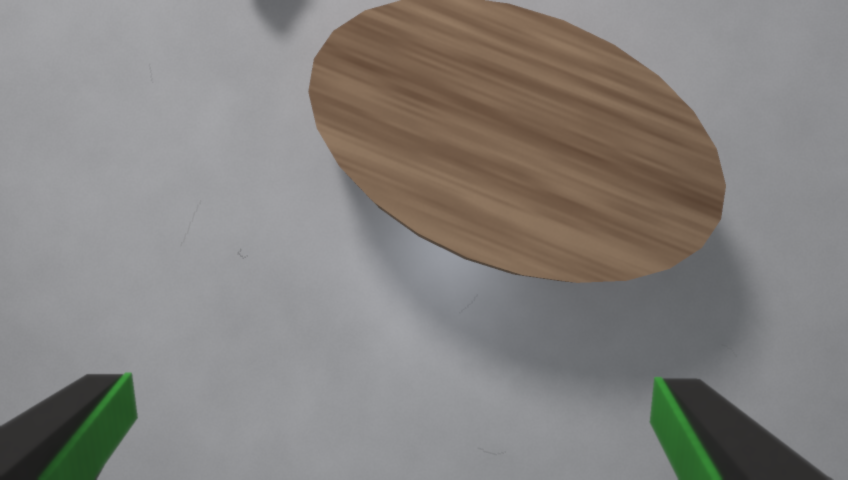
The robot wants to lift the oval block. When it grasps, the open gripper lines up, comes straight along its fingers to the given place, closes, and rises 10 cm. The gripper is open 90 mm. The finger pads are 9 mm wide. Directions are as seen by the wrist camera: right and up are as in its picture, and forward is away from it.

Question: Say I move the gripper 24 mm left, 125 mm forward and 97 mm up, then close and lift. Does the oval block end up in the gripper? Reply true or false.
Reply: false
